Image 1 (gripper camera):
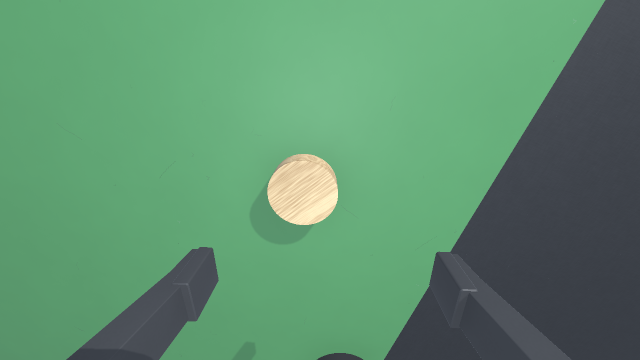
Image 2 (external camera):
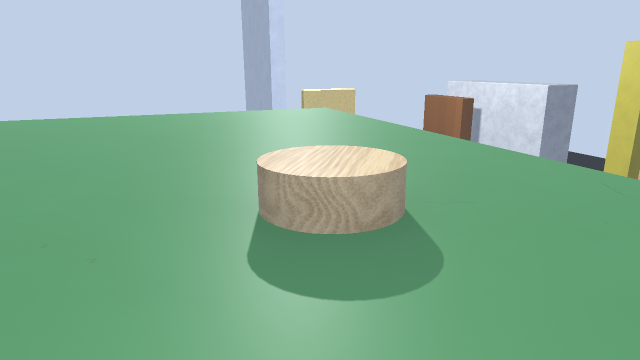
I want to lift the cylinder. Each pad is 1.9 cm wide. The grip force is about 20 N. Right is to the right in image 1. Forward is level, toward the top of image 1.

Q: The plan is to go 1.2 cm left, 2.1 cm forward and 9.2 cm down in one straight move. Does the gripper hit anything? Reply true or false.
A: false
